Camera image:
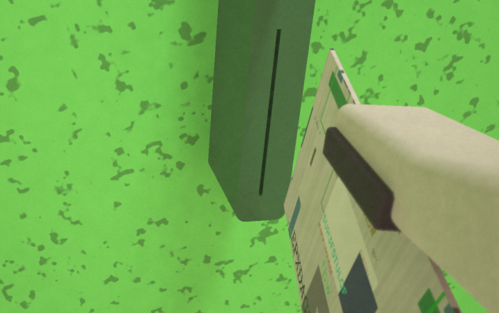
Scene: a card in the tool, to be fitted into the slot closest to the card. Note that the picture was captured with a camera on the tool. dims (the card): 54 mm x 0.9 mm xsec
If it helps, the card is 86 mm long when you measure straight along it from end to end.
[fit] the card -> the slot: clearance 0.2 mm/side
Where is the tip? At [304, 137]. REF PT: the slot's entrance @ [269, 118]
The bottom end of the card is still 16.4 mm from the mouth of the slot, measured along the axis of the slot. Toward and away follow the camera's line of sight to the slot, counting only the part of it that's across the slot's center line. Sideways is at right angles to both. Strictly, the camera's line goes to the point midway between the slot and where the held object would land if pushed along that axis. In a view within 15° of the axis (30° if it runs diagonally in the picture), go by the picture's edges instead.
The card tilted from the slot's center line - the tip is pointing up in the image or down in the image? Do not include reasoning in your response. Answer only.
up

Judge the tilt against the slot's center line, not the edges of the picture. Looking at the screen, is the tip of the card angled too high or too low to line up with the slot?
Too high
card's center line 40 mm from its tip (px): [341, 270]
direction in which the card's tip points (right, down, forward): [0.10, -0.58, 0.81]

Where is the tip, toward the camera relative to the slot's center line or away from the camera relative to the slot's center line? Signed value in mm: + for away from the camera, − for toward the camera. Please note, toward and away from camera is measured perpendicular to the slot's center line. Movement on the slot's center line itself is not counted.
2.2

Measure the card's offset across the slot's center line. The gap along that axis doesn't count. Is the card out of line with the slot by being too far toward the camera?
No
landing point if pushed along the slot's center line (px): [280, 115]
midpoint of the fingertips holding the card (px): [345, 301]
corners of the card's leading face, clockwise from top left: [327, 53], [331, 53], [287, 201], [284, 201]
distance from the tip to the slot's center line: 3.7 mm
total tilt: 21°
